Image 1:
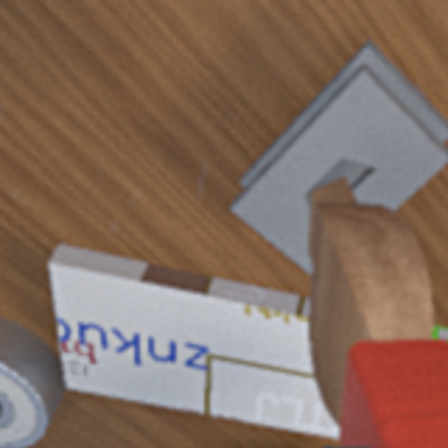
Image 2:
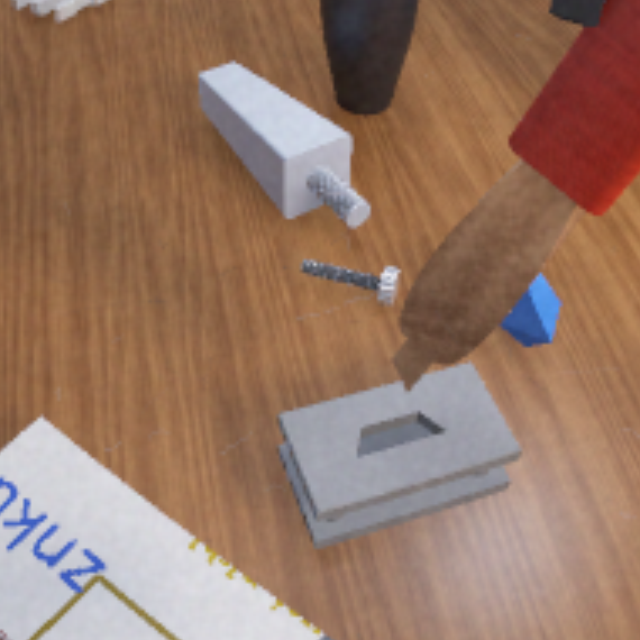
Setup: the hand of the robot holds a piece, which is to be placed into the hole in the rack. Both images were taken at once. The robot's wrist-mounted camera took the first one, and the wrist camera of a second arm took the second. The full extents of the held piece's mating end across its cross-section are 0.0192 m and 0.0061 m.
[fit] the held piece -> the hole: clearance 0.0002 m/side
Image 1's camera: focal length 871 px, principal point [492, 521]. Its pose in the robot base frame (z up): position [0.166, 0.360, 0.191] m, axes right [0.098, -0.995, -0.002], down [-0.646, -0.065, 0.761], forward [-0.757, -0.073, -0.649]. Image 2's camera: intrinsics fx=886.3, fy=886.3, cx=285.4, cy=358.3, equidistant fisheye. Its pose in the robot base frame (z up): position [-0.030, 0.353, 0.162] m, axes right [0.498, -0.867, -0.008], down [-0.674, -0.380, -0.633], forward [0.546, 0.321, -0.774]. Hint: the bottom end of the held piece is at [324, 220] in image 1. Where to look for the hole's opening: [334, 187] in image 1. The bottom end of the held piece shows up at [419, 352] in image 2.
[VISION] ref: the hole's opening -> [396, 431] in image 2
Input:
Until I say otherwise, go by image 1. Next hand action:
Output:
Tilt the piece's tail end 17° left and 8° away from the camera, pivoting on its tip. Turn it 35° clockwise, as seen from its tail end. Move the piece 0.44 cm away from the camera. Then push it straight in.
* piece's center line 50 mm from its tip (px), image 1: [387, 374]
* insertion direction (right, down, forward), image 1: [0.00, -0.76, 0.65]
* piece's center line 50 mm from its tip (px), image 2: [559, 175]
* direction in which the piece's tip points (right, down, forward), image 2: [-0.30, 0.51, 0.81]
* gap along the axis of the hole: 2.07 cm
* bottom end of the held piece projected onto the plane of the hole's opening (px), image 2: [408, 417]
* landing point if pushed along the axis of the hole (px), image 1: [336, 168]
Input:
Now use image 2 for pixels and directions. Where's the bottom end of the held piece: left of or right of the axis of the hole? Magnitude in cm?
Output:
right, 0.20 cm
